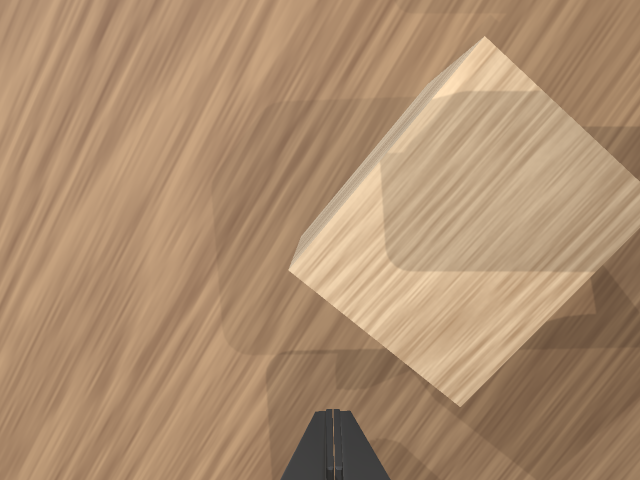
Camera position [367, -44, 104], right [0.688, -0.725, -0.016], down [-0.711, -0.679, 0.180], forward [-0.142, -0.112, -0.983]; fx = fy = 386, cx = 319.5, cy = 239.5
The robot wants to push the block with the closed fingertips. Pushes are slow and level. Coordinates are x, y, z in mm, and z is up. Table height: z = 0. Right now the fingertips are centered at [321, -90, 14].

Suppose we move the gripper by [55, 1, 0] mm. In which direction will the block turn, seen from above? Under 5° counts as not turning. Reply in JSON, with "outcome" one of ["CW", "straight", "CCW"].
{"outcome": "CCW"}
